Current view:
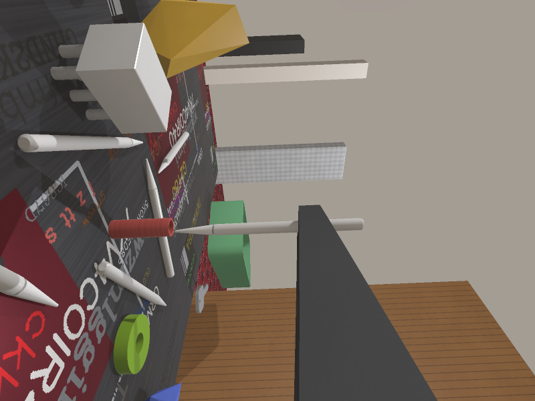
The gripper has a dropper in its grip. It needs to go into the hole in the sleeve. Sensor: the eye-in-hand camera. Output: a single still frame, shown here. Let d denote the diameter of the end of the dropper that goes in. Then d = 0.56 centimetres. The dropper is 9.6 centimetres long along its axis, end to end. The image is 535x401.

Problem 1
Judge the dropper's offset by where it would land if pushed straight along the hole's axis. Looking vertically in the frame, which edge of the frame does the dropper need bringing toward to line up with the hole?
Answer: The top edge

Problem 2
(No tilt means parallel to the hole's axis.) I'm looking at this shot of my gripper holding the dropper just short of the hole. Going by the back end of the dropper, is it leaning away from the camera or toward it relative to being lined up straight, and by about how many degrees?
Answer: Toward the camera, 7°

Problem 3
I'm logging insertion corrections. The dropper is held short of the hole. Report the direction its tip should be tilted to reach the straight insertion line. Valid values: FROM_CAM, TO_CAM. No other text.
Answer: TO_CAM

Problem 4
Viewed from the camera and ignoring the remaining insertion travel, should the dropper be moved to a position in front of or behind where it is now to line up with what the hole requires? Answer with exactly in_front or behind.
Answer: in_front

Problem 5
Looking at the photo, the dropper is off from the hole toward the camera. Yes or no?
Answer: No
